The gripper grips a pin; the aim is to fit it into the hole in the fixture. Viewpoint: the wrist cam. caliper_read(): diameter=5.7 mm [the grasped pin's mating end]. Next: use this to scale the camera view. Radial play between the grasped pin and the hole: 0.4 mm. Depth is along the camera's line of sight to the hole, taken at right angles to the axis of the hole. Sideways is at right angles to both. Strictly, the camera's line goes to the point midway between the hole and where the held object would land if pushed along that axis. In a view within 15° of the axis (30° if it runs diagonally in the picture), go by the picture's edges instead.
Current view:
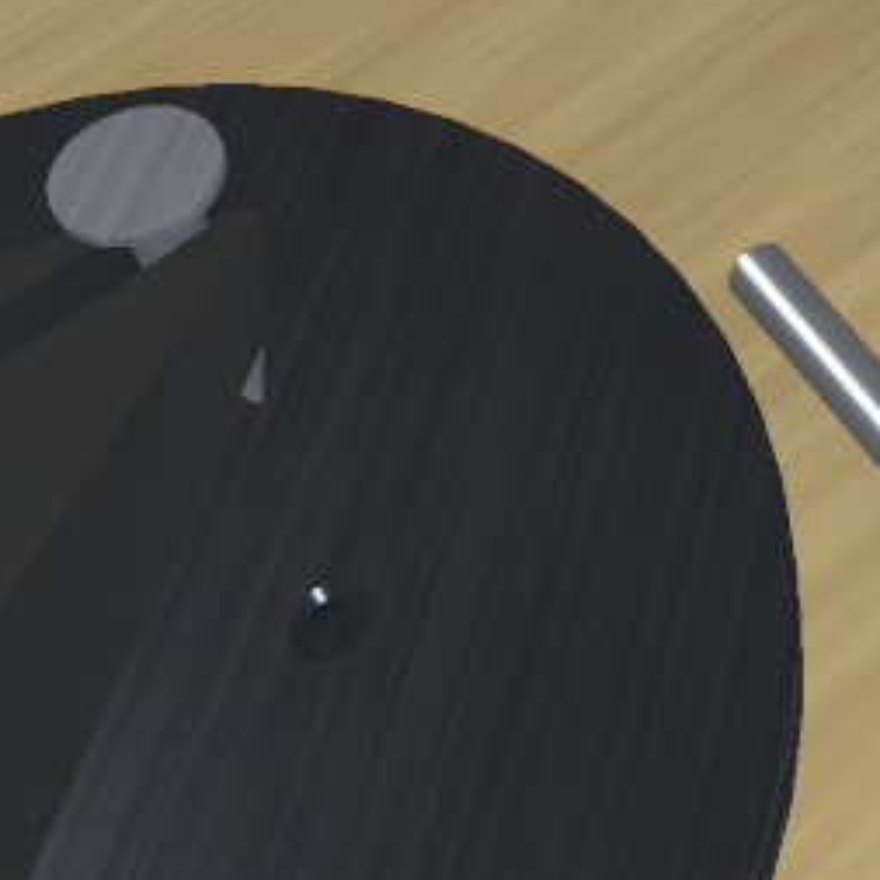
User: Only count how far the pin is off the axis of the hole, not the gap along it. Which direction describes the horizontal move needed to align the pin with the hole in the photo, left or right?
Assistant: Left
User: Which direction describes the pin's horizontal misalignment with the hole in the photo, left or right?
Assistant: Right
